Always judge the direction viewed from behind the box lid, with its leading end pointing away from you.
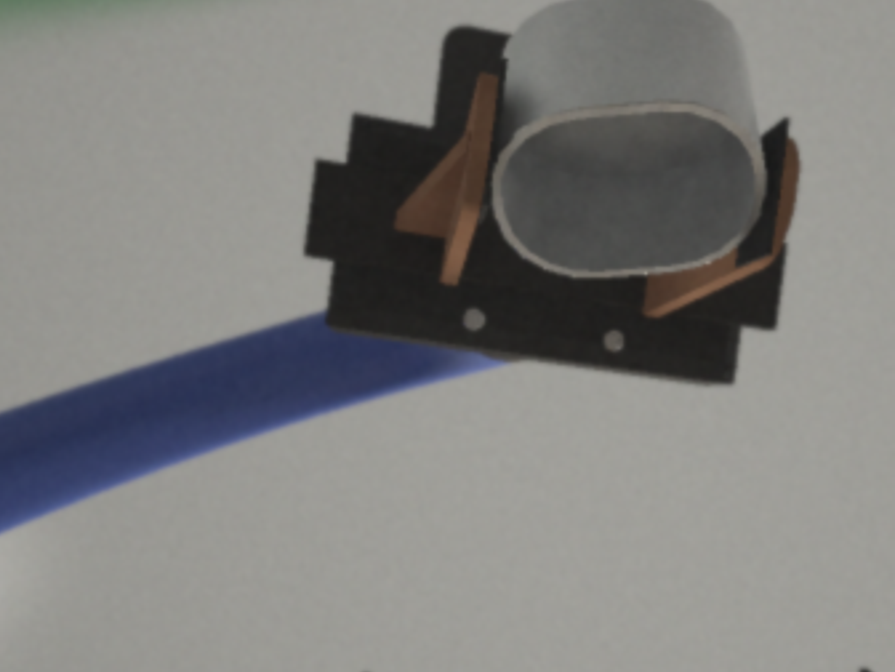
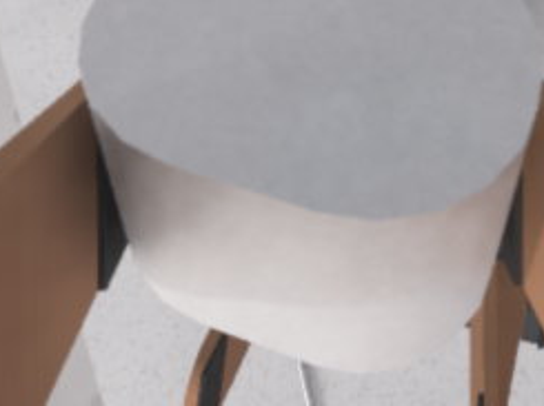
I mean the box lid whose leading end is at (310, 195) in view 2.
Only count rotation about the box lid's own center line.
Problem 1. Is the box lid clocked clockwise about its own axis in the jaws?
Yes
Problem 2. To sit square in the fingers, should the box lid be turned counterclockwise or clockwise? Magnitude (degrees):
Counterclockwise, 19°
